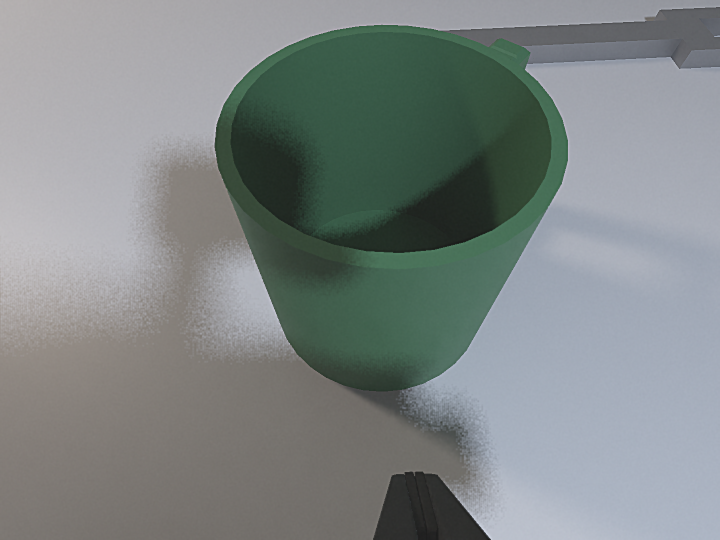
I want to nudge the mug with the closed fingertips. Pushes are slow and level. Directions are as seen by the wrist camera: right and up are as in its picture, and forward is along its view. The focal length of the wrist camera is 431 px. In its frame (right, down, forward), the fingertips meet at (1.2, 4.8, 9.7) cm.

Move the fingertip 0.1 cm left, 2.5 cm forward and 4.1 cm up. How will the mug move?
It slides along with almost no turn.
